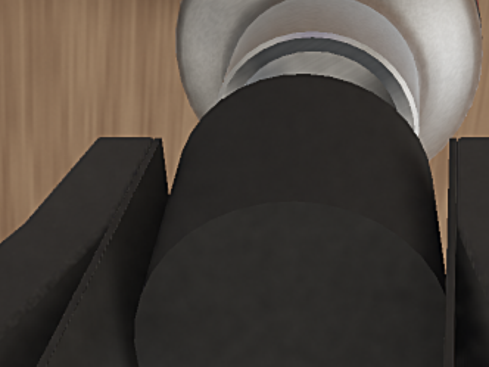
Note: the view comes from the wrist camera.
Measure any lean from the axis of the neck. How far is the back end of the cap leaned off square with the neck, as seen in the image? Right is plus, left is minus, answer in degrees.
3°

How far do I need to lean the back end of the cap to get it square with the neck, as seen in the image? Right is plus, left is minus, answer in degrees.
-3°
